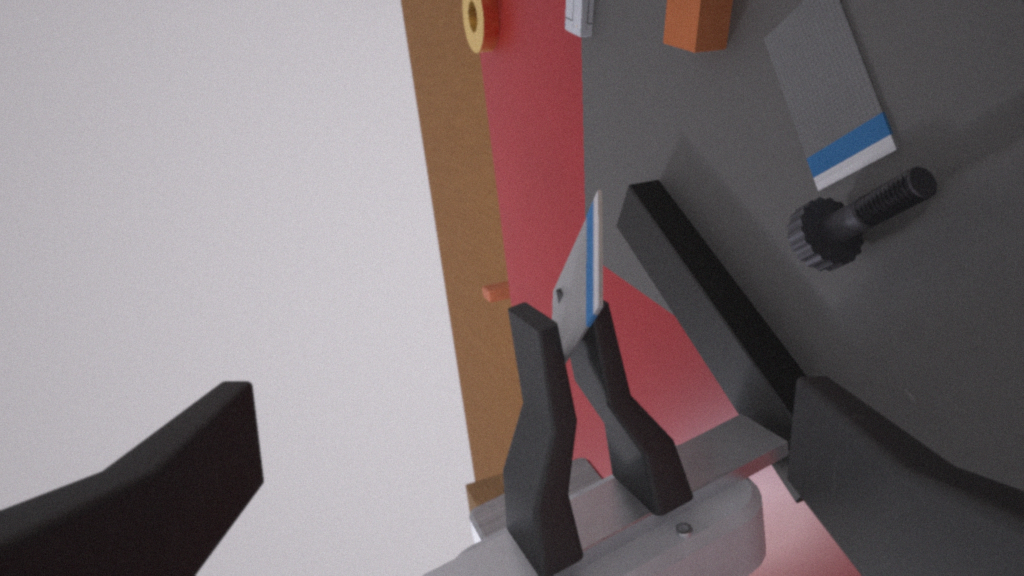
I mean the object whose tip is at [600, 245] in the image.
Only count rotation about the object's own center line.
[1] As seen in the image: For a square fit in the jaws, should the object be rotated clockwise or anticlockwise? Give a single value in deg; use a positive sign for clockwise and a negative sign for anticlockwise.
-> -29
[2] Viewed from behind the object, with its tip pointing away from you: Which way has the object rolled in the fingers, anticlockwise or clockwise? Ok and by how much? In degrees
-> 29° anticlockwise
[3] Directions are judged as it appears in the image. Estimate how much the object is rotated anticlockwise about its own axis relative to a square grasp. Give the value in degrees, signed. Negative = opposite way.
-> -29
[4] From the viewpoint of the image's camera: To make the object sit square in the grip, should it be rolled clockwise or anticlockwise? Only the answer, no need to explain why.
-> anticlockwise
